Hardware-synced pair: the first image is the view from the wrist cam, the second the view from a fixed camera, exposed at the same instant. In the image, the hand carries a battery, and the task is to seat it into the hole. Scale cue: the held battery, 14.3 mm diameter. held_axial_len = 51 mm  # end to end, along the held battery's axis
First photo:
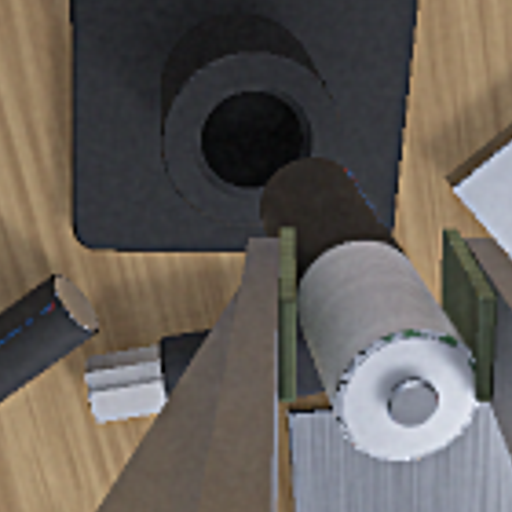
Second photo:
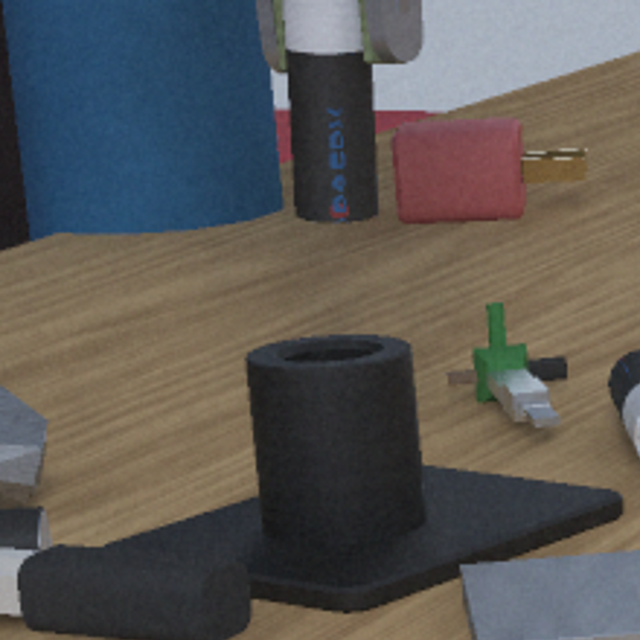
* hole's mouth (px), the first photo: (252, 143)
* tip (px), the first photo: (310, 205)
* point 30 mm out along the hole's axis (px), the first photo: (271, 213)
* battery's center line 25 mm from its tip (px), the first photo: (351, 284)
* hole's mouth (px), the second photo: (328, 350)
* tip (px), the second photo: (337, 215)
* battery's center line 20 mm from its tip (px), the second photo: (331, 99)
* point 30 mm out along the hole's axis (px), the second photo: (312, 180)
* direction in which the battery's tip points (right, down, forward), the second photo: [-0.02, 0.94, 0.34]
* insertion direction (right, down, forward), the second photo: [0.03, 0.95, 0.32]
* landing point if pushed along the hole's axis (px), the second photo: (350, 354)
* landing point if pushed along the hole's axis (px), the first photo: (290, 149)
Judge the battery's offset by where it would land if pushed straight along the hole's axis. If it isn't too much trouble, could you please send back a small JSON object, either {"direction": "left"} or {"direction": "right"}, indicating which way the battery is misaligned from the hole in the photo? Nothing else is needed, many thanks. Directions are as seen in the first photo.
{"direction": "right"}
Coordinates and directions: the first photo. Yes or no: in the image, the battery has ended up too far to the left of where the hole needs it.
No
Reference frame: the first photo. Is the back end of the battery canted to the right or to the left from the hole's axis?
right
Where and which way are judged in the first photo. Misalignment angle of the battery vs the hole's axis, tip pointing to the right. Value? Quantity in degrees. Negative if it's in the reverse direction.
-3
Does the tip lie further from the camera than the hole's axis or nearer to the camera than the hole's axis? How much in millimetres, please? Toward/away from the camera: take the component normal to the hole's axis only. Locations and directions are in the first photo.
3 mm further
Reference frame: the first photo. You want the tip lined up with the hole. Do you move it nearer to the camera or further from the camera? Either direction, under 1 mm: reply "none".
nearer
